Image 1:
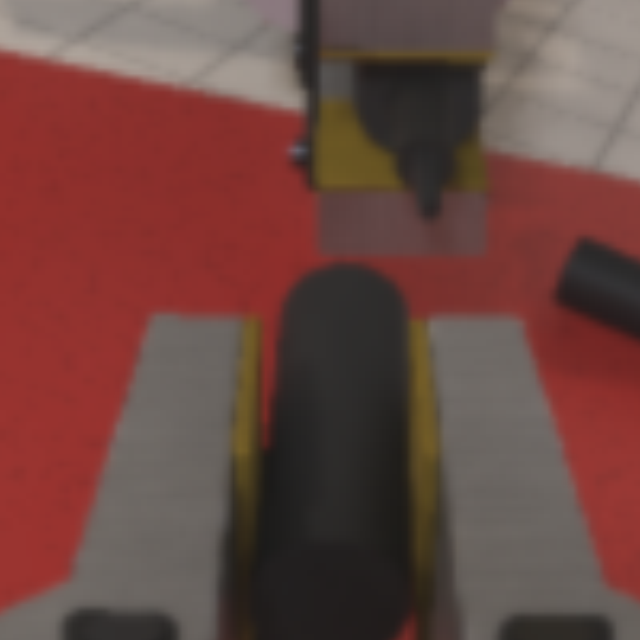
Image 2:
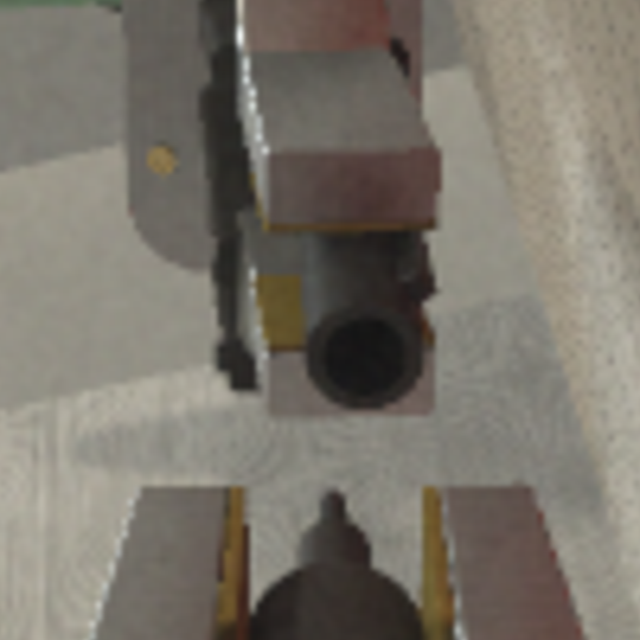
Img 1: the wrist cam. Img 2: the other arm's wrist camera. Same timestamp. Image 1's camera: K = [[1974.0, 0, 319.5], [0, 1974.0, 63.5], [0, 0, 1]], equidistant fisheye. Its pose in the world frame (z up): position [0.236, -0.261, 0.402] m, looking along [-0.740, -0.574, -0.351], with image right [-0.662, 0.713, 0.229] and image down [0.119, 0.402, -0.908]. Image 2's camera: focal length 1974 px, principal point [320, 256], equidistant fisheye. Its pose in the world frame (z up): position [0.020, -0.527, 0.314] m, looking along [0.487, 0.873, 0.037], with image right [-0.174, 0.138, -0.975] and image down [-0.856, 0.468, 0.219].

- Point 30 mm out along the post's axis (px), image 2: [331, 378]
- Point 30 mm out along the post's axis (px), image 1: [445, 375]
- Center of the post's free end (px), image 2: [333, 499]
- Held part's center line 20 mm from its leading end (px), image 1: [338, 436]
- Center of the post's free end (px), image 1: [429, 211]
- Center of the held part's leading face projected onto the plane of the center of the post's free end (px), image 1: [344, 239]
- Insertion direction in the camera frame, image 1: [0.01, -0.39, 0.92]
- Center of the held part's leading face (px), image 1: [345, 318]
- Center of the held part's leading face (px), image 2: [365, 357]
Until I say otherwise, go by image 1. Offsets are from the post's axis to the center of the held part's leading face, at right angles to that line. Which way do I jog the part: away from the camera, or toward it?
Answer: toward
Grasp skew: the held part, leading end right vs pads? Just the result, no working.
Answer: Yes
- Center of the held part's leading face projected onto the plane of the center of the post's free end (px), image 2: [368, 417]
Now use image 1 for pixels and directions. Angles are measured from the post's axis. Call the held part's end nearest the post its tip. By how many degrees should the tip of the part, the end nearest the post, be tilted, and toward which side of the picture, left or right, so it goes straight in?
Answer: 1.8° to the left
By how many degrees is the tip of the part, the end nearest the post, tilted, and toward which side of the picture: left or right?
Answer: 1.8° to the right
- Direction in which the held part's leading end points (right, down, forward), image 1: [0.04, -0.37, 0.93]
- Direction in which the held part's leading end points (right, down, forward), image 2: [0.02, 0.35, -0.94]
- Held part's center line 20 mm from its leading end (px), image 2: [356, 284]
